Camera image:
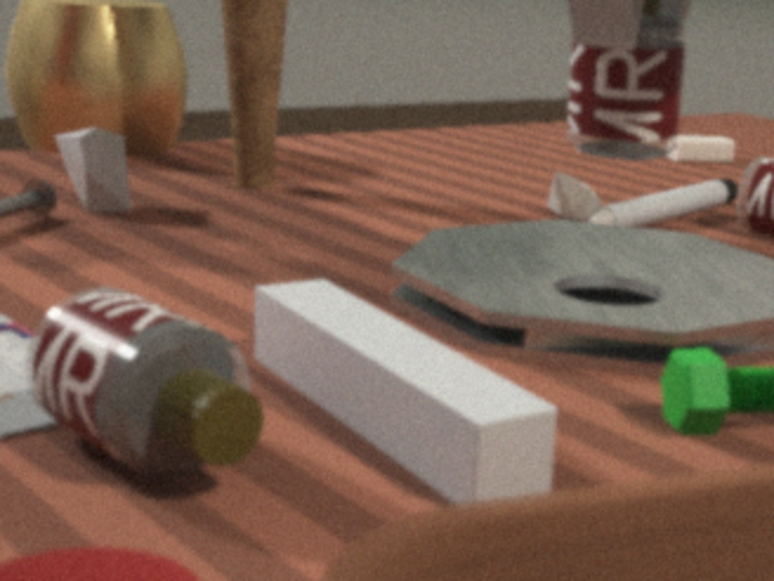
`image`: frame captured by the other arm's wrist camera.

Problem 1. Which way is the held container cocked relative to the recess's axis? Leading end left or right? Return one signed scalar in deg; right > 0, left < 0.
+1
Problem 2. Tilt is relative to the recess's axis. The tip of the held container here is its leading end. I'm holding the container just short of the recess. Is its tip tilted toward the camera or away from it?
Away from the camera.
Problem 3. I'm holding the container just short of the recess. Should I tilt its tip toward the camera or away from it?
Toward the camera.
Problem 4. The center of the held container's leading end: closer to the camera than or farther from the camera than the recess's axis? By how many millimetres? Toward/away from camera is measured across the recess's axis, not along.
Unclear from this view: probably between 5.0 mm closer and 5.0 mm farther. I'd look again from closer, or from another side.
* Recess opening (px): (609,289)
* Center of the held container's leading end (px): (621,149)
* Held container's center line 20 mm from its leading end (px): (627,66)
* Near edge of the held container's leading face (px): (620,159)
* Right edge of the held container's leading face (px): (668,152)
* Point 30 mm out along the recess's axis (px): (619,172)
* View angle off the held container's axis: 78 degrees
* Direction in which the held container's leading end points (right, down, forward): [-0.05, 0.94, 0.35]
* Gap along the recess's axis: 35.5 mm
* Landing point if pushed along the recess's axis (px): (608,289)
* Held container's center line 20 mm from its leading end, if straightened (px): (629,66)
